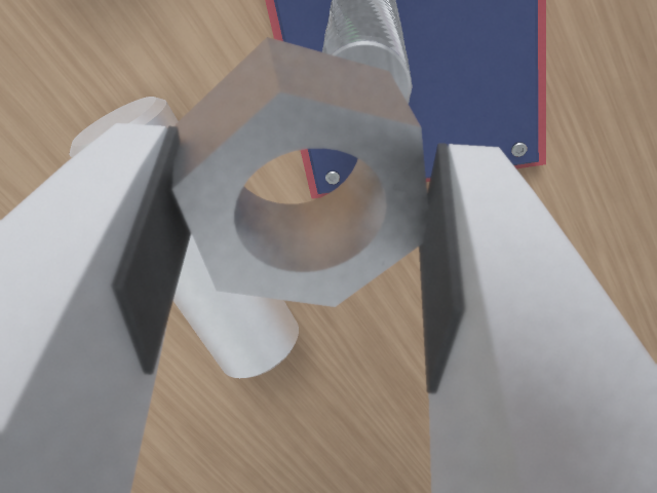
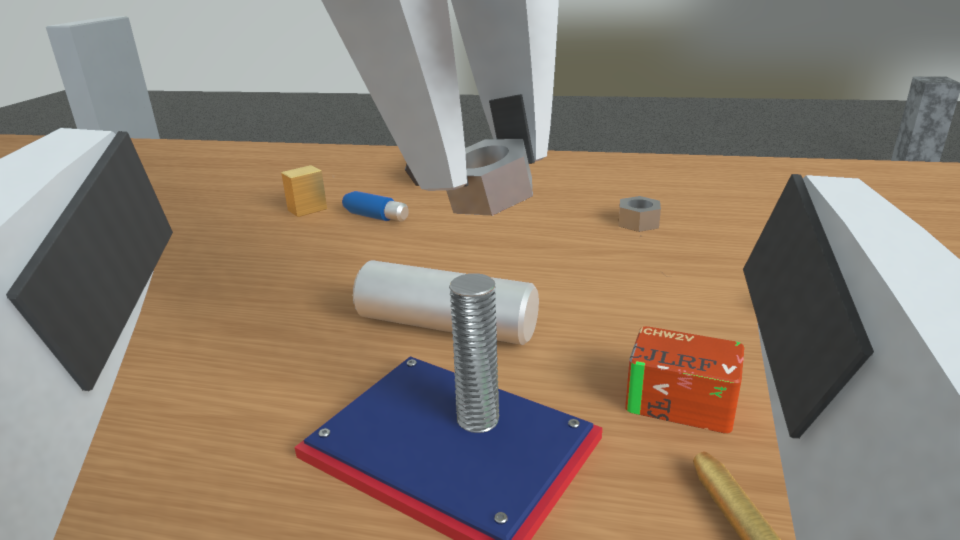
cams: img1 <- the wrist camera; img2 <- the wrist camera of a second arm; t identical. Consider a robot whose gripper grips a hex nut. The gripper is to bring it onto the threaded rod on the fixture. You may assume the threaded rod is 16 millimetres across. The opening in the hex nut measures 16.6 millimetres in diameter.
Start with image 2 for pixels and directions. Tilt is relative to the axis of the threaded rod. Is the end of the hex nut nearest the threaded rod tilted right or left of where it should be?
right

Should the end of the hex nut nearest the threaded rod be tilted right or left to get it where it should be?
left

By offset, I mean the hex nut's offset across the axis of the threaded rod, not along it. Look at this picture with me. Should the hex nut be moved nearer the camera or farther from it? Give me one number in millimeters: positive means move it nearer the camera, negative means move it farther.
+4.5 mm

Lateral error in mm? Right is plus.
7.8 mm

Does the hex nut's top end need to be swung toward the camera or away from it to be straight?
The top end needs to be swung away from the camera.

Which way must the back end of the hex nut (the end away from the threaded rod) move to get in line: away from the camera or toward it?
Away from the camera
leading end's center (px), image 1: (295, 149)
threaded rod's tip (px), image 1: (364, 88)
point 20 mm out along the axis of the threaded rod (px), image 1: (364, 138)
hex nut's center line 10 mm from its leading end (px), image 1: (306, 195)
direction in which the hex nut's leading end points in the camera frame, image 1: [-0.16, -0.63, 0.76]
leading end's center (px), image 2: (493, 195)
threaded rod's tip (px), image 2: (472, 283)
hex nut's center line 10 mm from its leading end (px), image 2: (485, 167)
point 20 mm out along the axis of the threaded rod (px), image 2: (470, 228)
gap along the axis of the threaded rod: 29.3 mm
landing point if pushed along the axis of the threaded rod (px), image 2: (495, 276)
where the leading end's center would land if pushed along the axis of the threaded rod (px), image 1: (311, 73)

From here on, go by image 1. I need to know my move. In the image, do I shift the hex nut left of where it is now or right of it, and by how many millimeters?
Right of it, 8.9 mm

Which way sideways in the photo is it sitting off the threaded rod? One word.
left
